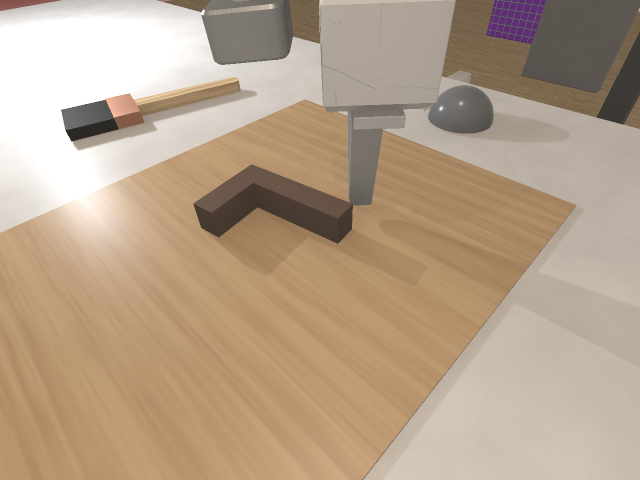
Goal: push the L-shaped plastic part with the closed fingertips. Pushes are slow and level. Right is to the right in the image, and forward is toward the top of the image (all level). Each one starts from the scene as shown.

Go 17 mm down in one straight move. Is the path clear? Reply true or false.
false

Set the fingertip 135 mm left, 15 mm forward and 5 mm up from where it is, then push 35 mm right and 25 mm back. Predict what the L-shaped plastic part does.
It slides, and turns counterclockwise by about 15° (seen from above).

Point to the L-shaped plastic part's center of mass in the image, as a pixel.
(272, 202)
